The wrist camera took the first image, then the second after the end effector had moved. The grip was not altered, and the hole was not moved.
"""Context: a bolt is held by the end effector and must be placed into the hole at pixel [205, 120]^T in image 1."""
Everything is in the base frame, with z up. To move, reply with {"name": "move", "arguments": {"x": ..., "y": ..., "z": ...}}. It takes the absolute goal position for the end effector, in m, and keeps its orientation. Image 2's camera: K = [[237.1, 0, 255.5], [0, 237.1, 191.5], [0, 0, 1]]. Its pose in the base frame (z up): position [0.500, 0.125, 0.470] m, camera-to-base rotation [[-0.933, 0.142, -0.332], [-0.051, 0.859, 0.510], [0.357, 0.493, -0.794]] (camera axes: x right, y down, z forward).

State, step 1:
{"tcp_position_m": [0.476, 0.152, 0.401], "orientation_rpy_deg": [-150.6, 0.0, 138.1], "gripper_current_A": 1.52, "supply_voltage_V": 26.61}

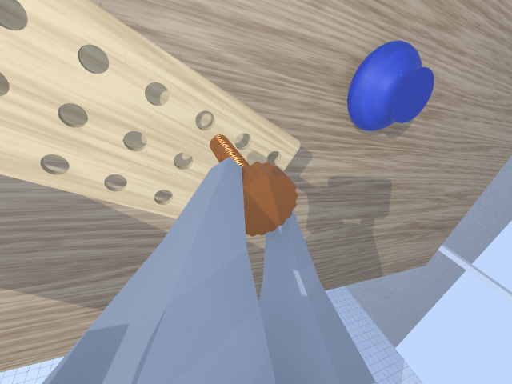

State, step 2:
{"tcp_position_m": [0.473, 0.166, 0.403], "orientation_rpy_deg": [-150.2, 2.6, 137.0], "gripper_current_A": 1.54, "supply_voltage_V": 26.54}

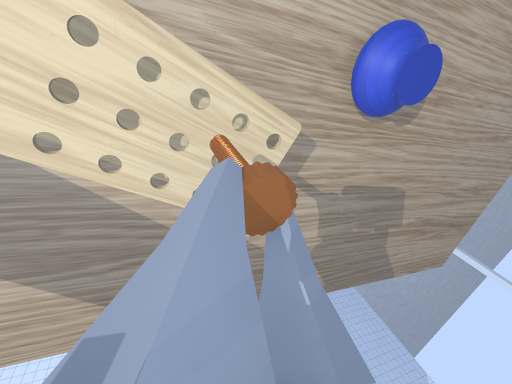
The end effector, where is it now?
[0.473, 0.166, 0.403]
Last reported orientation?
[-150.2, 2.6, 137.0]
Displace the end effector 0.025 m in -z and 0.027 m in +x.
{"name": "move", "arguments": {"x": 0.500, "y": 0.166, "z": 0.378}}
